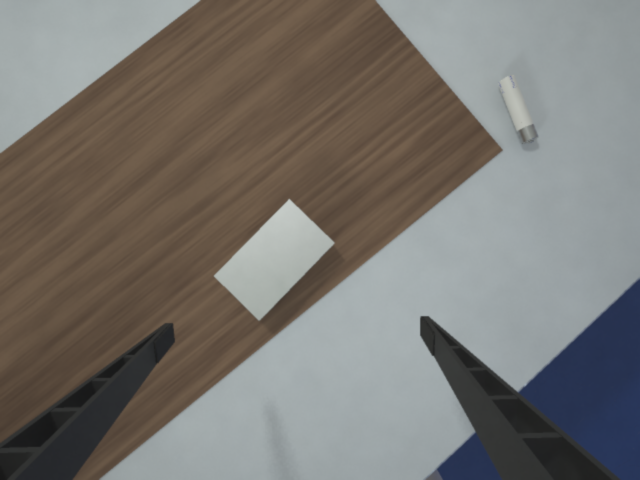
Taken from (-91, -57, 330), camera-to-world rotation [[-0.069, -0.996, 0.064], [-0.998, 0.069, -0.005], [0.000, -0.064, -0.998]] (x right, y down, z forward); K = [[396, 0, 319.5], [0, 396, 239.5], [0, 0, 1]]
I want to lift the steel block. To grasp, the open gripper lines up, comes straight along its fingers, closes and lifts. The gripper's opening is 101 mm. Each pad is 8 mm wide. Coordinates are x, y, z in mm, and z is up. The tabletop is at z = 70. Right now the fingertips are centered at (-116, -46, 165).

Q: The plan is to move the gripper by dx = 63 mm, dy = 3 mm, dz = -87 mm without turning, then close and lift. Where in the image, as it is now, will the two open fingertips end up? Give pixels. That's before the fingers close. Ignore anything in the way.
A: (213, 210) and (371, 205)

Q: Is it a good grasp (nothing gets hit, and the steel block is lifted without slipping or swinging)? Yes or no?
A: No

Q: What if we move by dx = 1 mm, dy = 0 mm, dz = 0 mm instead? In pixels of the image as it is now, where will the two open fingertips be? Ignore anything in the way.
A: (174, 328) and (419, 322)

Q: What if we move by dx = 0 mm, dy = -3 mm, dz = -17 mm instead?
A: (194, 325) and (417, 319)
